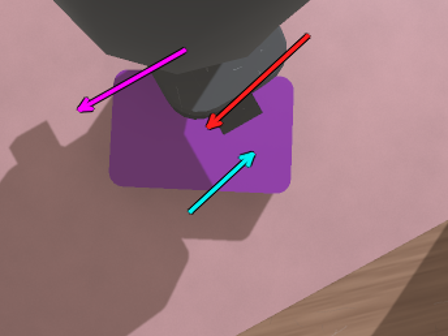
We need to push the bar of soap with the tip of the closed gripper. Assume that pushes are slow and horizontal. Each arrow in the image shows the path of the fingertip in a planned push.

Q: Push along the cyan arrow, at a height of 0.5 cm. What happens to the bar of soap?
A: It slides, and turns counterclockwise by about 30° (seen from above).
